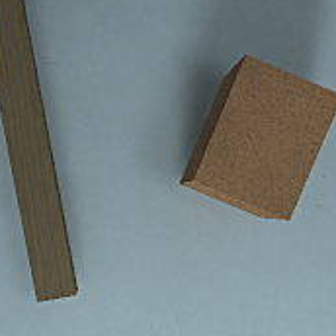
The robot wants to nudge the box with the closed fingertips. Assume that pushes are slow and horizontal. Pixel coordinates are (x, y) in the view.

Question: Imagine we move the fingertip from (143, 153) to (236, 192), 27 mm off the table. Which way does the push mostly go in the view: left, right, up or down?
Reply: right

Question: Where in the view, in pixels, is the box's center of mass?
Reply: (254, 143)

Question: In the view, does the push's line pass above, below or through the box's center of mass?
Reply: Below it

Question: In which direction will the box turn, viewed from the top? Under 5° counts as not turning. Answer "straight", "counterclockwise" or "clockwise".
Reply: counterclockwise
